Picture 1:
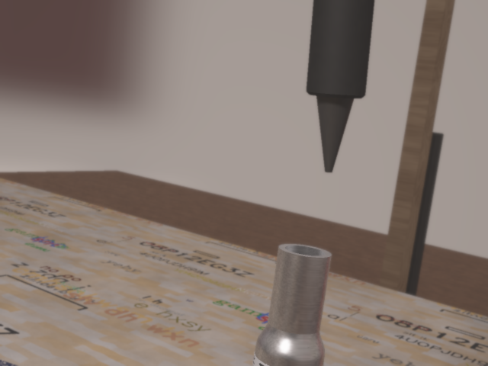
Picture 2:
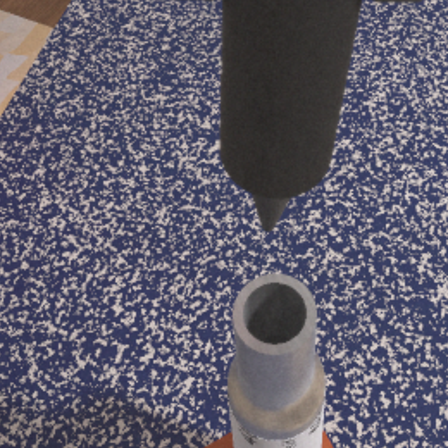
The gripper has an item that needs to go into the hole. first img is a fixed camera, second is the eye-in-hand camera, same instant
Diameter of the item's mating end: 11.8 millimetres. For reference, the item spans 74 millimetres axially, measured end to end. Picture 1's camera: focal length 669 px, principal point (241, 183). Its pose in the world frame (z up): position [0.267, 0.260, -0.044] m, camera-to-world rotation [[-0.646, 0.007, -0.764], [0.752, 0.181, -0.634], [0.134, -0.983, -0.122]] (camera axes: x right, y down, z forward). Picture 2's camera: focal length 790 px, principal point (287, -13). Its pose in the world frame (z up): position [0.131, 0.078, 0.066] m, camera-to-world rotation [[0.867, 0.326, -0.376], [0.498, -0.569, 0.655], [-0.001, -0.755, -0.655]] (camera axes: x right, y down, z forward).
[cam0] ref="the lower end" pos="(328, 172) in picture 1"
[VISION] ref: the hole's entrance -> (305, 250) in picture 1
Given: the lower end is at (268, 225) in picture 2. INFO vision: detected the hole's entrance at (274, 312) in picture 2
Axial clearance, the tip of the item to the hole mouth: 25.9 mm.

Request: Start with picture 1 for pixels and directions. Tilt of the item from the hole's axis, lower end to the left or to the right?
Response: right
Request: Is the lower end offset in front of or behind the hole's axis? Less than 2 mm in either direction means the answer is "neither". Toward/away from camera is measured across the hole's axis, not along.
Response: neither
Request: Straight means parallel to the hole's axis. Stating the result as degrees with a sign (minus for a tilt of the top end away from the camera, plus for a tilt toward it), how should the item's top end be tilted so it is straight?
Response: -4°
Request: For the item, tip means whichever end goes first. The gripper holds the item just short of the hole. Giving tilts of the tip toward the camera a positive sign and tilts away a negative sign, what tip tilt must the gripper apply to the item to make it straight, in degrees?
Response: +4°
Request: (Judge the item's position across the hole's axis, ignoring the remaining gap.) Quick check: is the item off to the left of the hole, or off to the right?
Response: It's off to the right.
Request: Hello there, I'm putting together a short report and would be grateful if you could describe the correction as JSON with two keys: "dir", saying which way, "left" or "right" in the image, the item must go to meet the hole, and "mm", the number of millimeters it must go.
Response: {"dir": "left", "mm": 3.6}
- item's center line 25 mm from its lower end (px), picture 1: (335, 92)
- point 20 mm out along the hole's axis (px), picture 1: (314, 189)
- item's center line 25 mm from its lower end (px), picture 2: (276, 148)
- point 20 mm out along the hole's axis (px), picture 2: (273, 260)
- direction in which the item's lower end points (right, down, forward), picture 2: [-0.07, 0.71, 0.70]
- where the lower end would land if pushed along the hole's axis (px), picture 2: (270, 295)
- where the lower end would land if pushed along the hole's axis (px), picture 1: (316, 251)
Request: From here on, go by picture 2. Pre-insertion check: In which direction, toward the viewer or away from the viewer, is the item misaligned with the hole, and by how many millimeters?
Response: Away from the viewer, 3.6 mm
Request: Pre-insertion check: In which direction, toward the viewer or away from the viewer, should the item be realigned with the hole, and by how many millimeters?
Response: Toward the viewer, 3.6 mm
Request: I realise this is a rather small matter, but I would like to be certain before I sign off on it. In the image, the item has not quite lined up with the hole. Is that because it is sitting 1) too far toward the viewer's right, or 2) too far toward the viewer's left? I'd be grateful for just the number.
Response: 2
